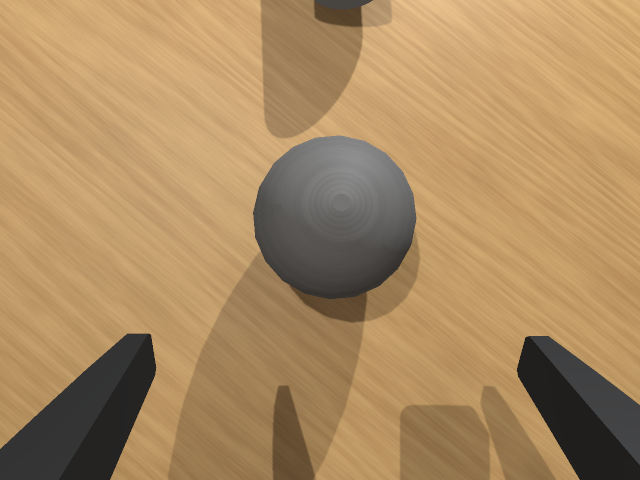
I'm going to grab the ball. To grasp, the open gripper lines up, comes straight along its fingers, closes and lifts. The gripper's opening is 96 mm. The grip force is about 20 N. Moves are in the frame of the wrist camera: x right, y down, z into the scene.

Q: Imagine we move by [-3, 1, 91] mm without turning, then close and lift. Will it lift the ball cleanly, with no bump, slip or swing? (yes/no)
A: no

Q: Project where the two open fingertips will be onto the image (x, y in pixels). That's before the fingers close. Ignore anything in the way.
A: [221, 303] and [425, 305]

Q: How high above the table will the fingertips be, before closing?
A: 22 mm

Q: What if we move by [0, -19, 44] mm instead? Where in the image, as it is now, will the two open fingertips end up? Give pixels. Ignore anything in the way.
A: [201, 266] and [464, 269]

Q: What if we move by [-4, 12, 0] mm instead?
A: [136, 397] and [504, 398]

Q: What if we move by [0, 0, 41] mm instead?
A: [198, 321] and [468, 323]

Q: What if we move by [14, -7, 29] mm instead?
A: [231, 306] and [522, 309]
